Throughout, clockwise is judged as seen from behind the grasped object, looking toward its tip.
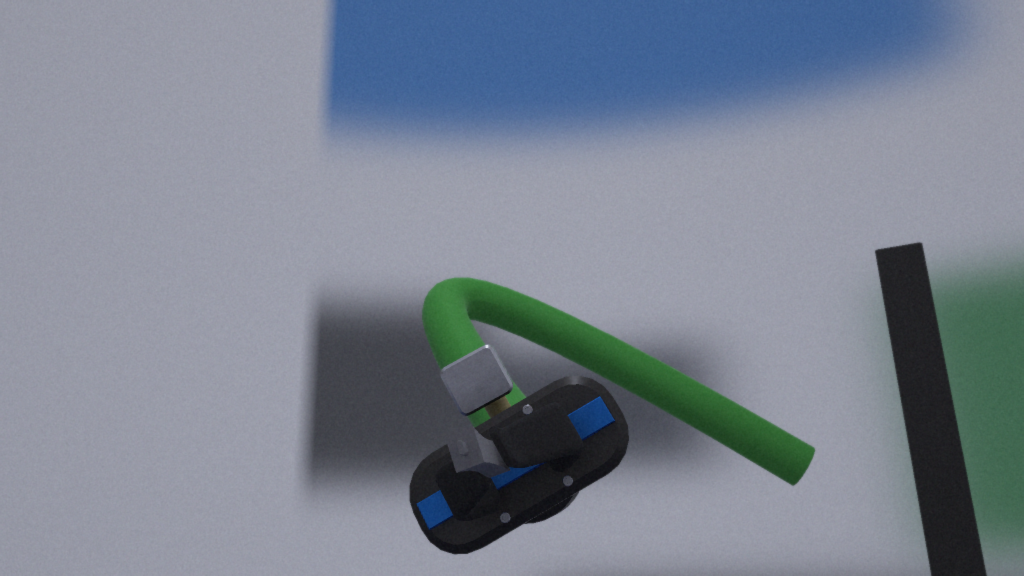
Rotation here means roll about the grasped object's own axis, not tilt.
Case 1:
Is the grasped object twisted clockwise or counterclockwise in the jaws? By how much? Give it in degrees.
counterclockwise, 10°
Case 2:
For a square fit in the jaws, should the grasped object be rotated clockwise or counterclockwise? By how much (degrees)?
clockwise, 10°
